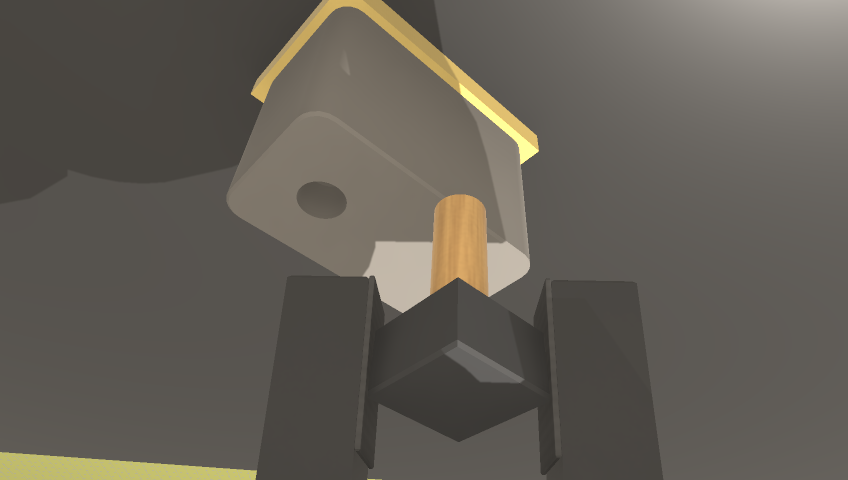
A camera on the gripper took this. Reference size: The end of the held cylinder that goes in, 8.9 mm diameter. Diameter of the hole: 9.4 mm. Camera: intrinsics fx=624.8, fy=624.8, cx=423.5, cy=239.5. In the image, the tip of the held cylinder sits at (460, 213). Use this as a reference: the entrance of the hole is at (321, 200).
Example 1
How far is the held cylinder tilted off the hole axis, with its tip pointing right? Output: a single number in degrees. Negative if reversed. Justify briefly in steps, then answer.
Tip at (460, 213)
30 mm back along its center line: (458, 361)
If it were straight, that would be at (458, 361)
The difference has a component of 0.0 px left
At about 7.14 px/mm, that's 0.0 / 7.14 = 0.0 mm
Its rear end leans asin(0.0 / 30) = 0° that way
So: 0

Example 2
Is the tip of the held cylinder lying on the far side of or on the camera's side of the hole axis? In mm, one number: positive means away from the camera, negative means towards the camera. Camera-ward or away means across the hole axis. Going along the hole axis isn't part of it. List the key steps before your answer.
Tip at (460, 213), hole at (321, 200)
Gap along the axis ≈ 6.7 mm
Pushed straight in, it lands at (460, 188)
Its miss has a component of 30.7 px towards the camera
Scale that way ≈ 4.07 px/mm
Offset = 30.7 / 4.07 = 7.5 mm
So: -7.5

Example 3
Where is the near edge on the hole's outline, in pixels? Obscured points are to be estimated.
(322, 181)

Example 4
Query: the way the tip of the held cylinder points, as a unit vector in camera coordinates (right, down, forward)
[0.05, -0.72, 0.70]

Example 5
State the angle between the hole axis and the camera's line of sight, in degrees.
44

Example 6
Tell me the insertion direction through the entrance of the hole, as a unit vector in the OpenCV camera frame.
[0.05, -0.72, 0.70]
